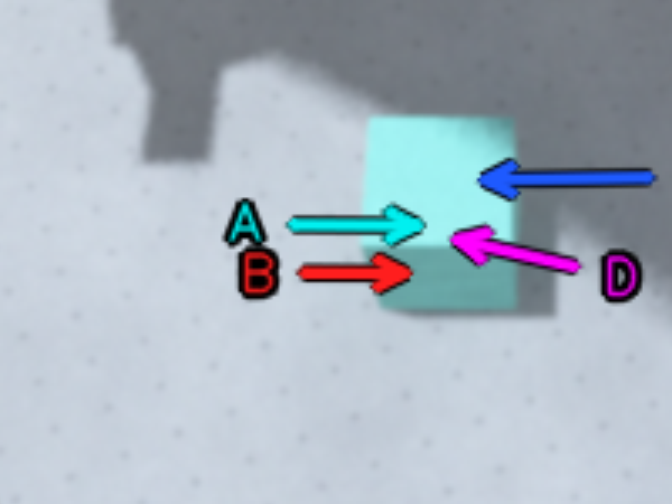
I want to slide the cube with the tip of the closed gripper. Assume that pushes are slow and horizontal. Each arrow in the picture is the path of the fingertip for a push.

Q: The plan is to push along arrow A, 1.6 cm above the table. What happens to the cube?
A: It slides along with almost no turn.
